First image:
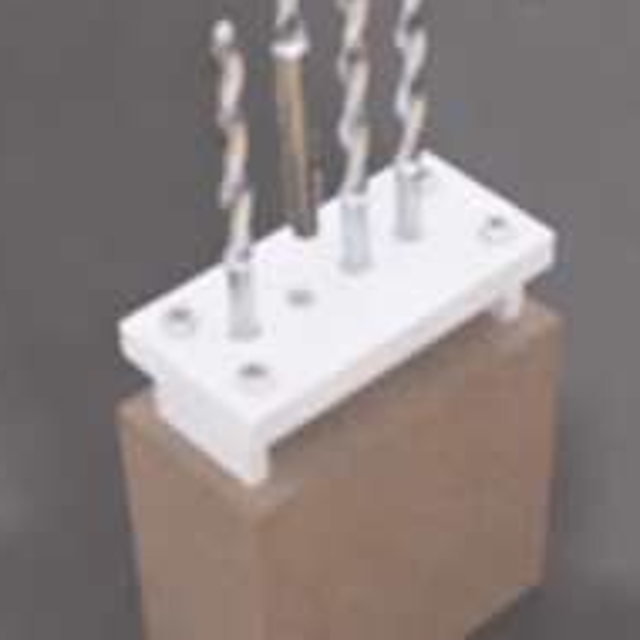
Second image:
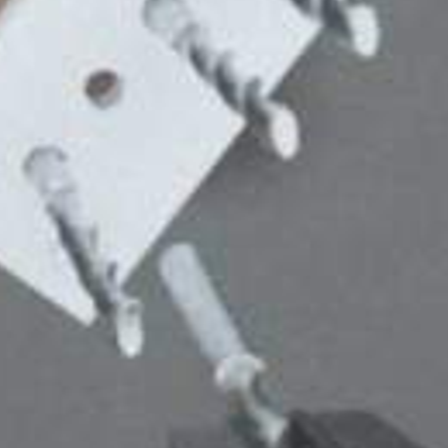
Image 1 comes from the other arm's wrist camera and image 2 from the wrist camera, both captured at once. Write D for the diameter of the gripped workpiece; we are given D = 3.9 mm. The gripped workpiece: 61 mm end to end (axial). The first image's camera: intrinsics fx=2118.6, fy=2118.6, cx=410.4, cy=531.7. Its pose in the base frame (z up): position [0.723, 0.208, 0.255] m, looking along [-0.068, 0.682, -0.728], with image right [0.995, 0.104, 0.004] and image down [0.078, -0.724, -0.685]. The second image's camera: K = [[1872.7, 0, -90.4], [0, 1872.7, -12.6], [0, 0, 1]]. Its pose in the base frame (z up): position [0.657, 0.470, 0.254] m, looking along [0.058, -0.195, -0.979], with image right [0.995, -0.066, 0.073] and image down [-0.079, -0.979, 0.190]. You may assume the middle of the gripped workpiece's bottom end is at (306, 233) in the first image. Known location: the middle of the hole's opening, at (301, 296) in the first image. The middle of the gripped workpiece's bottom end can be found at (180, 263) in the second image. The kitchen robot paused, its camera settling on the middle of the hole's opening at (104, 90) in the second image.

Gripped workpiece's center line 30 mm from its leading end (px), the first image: (287, 21)
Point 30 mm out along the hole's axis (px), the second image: (165, 175)
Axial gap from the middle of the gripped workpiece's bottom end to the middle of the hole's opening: 20.2 mm
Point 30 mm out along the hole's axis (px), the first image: (292, 109)
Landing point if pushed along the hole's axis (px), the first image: (311, 357)

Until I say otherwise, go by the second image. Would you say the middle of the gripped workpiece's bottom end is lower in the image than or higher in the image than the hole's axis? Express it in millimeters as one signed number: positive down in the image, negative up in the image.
11.5

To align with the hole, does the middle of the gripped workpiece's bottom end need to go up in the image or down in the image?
Up
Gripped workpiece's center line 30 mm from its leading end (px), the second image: (248, 392)

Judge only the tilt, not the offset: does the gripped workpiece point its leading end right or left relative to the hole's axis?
Right
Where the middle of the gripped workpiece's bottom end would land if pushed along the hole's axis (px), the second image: (138, 197)

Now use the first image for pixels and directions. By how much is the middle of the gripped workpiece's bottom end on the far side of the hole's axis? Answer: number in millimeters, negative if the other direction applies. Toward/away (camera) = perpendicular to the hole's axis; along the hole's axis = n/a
-12.0

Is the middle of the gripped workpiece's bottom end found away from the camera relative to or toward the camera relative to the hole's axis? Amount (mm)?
Toward, 12.0 mm

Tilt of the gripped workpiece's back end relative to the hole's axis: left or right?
Left

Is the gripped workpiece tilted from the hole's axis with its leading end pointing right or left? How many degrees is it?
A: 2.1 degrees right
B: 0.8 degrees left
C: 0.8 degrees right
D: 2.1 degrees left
A
